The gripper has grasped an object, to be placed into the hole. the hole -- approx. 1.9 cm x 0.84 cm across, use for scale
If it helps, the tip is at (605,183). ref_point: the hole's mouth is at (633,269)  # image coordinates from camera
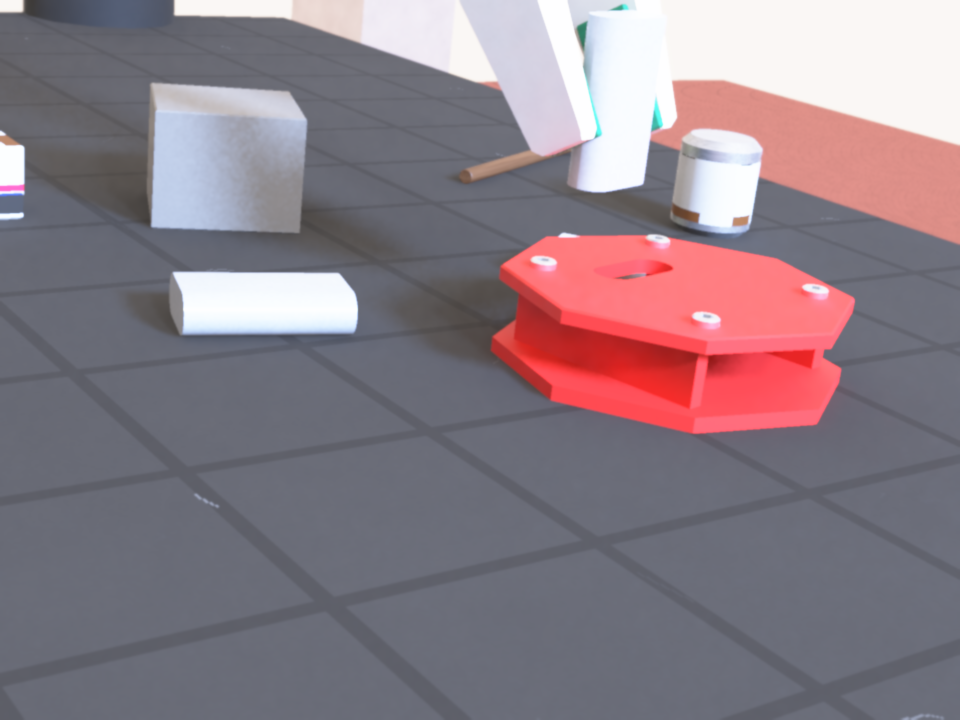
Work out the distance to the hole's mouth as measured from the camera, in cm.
28.9 cm

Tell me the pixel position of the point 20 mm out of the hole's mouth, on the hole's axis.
(649,164)

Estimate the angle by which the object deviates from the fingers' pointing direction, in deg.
30 degrees

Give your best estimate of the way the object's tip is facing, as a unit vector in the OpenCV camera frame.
[-0.10, 0.94, 0.33]

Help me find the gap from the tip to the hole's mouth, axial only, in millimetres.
13.7 mm

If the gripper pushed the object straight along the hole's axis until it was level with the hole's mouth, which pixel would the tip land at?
(596,252)

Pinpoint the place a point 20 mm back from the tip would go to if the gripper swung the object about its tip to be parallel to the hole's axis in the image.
(619,77)

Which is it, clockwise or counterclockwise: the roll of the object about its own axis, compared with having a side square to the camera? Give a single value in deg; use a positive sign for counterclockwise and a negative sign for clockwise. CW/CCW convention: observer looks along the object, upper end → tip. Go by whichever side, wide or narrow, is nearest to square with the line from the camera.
-34

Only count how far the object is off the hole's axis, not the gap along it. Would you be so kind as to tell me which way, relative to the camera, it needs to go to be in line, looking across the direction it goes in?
Toward the camera

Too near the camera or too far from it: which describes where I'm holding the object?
Too far from it.

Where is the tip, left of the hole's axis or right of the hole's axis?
Left

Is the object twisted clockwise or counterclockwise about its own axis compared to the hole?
Counterclockwise
